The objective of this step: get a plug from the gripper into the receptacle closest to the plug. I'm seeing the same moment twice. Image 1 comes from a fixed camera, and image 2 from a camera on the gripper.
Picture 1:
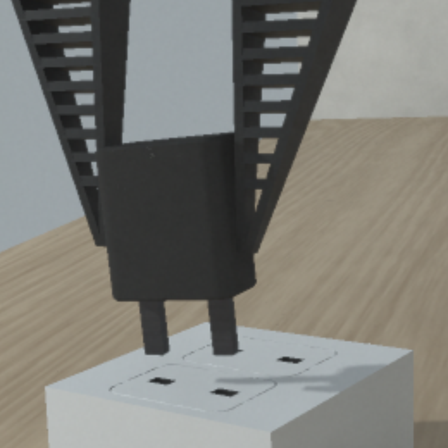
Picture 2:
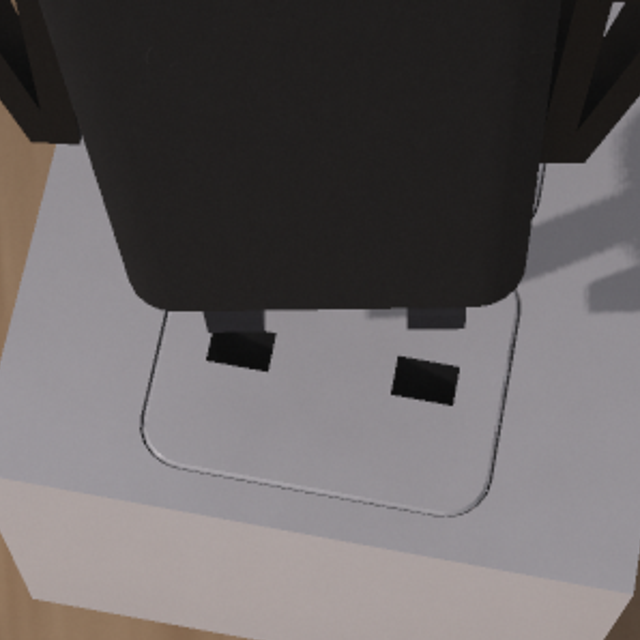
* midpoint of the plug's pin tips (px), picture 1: (191, 354)
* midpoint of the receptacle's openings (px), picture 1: (192, 386)
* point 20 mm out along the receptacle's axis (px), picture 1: (189, 319)
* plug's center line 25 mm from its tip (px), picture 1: (181, 269)
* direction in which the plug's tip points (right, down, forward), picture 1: [0.12, 0.98, 0.13]
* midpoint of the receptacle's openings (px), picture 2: (333, 363)
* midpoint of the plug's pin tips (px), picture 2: (336, 317)
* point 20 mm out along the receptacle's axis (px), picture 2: (340, 261)
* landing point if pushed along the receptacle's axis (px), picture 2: (333, 363)
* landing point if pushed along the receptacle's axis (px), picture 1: (192, 386)

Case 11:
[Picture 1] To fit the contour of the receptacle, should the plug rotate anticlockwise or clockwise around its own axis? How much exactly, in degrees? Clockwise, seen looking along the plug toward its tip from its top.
9 degrees clockwise

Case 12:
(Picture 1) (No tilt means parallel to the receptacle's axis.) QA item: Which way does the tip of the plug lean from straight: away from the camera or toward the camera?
The tip leans 3° toward the camera.

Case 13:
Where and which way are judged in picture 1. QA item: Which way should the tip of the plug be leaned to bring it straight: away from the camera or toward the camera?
The tip should be leaned 3° away from the camera.

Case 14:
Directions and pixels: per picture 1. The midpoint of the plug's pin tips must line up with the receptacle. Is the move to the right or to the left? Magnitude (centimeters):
0.00 cm

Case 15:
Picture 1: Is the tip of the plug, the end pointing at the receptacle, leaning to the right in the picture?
Yes

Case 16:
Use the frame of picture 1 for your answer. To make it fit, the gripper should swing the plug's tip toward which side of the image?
Left
